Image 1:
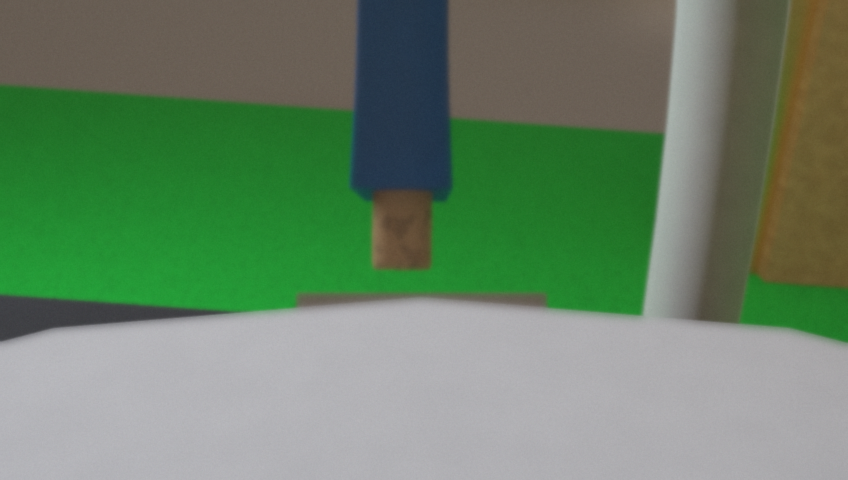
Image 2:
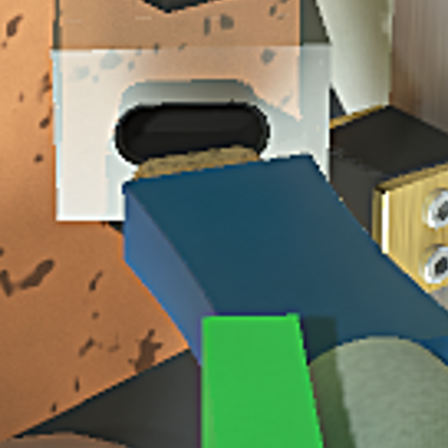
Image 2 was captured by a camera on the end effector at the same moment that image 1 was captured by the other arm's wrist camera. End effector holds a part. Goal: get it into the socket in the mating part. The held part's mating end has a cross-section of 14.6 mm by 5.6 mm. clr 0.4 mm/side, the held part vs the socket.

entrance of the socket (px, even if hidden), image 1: (421, 326)
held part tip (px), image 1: (403, 268)
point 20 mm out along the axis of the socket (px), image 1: (421, 138)
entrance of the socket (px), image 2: (191, 135)
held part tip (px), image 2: (194, 176)
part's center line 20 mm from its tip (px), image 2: (264, 268)
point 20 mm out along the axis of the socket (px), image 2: (202, 227)
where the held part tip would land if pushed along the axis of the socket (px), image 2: (191, 150)
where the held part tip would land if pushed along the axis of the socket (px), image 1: (402, 326)

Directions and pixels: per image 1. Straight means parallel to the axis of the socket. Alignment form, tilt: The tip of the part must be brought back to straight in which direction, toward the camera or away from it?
The tip must be brought back 16° toward the camera.

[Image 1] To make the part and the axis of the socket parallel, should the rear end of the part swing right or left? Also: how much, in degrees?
0°

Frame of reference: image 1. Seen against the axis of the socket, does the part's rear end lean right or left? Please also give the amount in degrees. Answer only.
0°

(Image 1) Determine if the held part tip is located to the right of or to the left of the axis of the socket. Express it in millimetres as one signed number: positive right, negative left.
-2

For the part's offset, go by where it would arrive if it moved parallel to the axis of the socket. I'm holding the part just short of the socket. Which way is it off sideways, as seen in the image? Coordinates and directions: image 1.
Left.

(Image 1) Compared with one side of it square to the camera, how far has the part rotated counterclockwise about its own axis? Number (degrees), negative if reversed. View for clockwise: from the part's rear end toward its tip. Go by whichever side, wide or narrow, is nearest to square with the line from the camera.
-1
